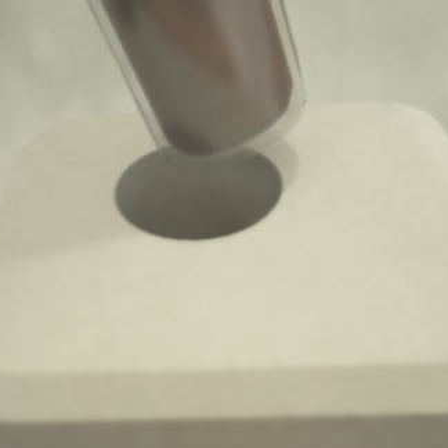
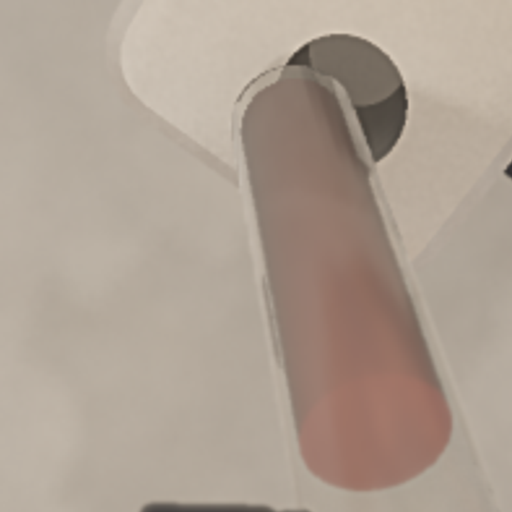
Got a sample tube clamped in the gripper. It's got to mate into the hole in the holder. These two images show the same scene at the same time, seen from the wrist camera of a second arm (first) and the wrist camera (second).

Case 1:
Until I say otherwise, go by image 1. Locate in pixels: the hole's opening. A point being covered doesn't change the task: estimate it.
(198, 185)

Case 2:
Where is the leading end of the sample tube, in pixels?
(234, 129)

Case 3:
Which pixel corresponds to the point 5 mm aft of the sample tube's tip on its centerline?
(210, 65)

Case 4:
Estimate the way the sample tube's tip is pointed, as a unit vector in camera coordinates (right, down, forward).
[0.38, 0.66, 0.65]

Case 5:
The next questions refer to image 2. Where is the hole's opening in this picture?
(341, 105)

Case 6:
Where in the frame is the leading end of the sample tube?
(292, 122)

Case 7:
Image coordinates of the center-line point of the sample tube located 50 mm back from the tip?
(392, 494)

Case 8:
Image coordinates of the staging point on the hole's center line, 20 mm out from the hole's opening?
(325, 151)

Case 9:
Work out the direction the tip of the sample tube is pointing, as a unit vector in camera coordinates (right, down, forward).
[-0.20, -0.69, 0.69]

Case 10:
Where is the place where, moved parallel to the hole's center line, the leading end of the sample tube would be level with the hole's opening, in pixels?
(295, 117)

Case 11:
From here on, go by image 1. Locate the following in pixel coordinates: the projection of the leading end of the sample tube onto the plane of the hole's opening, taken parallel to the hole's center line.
(235, 157)

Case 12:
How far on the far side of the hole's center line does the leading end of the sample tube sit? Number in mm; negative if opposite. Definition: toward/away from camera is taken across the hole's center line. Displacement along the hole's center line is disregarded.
4

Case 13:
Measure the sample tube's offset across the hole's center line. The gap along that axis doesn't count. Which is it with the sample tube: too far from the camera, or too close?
Too far from the camera, 4 mm.

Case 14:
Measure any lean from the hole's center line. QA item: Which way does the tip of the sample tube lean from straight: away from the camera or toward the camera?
The tip leans 5° toward the camera.

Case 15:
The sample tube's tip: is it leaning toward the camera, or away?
toward

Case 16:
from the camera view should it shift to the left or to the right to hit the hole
to the left

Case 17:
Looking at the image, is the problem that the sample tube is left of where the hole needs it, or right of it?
It's right of it.

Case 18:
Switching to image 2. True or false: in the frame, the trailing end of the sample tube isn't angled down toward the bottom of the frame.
False
